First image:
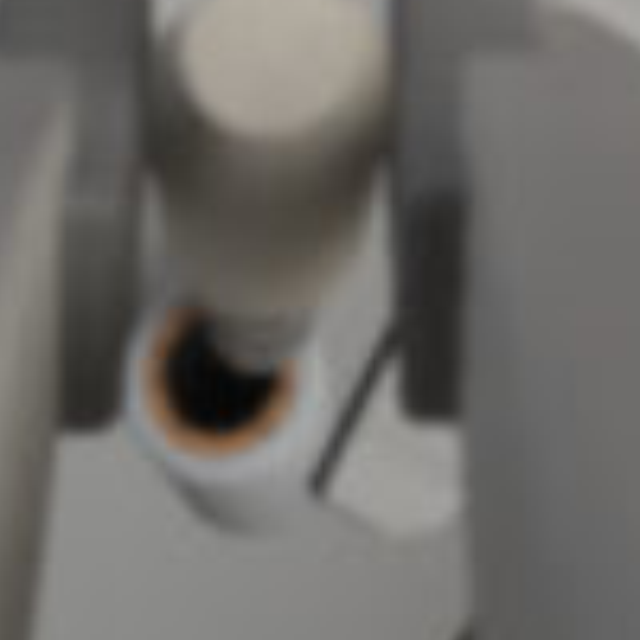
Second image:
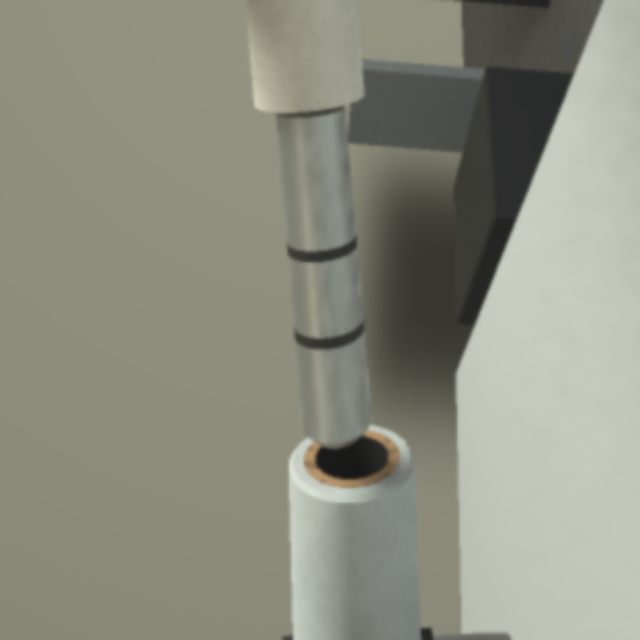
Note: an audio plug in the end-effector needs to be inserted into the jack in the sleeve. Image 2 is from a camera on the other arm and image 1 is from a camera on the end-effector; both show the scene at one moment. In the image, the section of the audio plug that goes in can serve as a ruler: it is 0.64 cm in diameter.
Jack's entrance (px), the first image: (221, 373)
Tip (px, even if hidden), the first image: (263, 316)
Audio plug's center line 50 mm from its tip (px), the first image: (268, 109)
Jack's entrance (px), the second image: (351, 457)
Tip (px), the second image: (338, 432)
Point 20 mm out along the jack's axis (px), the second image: (345, 239)
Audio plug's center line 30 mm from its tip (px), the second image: (309, 99)
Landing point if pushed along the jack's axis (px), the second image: (339, 480)
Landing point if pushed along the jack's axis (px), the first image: (267, 328)
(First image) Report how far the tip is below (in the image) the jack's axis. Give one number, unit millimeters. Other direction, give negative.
-2.5
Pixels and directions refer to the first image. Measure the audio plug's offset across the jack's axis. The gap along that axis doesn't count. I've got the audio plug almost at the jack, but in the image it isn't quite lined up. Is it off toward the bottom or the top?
top
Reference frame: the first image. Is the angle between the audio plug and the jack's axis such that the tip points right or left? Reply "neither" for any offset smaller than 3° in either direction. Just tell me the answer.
Left
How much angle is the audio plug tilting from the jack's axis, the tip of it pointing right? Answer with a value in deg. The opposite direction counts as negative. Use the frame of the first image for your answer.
-4
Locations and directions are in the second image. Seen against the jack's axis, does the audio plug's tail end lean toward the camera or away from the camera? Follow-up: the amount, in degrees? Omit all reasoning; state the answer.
Toward, 2°
